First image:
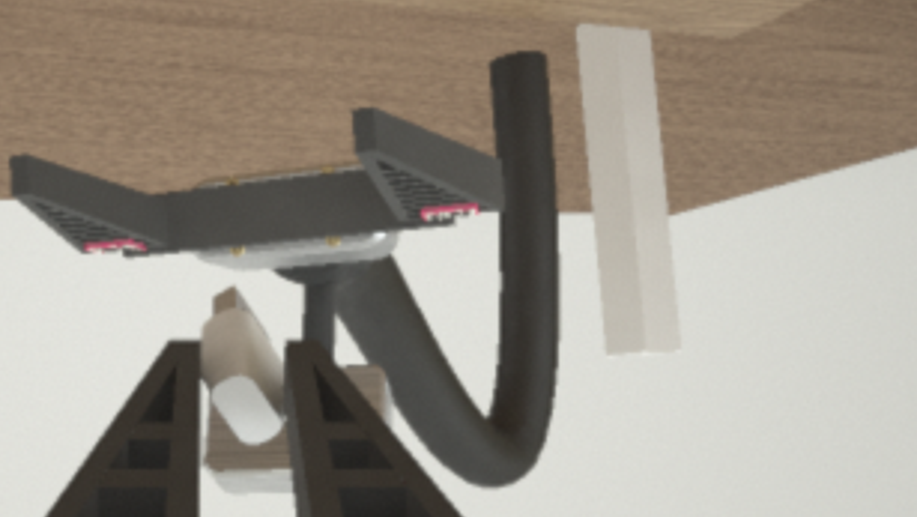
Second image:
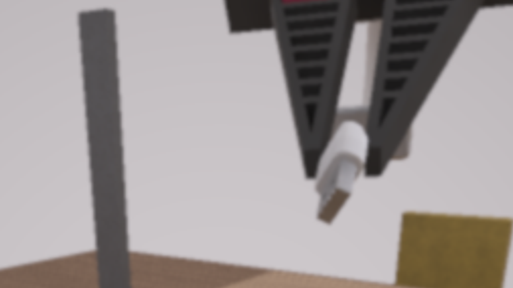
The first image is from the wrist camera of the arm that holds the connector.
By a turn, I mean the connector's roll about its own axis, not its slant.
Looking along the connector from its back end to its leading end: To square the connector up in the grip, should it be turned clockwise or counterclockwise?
clockwise
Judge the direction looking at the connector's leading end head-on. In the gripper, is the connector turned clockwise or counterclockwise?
clockwise
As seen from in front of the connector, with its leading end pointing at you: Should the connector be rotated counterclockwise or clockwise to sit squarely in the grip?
counterclockwise
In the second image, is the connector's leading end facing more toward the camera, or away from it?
toward
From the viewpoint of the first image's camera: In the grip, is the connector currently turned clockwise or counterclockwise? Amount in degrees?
counterclockwise, 32°
